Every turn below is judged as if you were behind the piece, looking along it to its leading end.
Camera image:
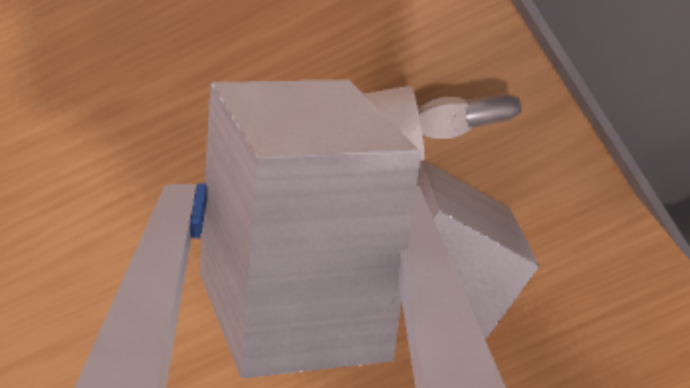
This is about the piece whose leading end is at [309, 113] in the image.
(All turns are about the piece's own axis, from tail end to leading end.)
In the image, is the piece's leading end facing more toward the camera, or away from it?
Toward
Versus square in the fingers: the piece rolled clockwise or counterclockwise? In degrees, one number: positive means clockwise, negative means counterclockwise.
17
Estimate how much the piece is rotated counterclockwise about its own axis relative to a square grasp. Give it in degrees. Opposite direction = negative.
-17
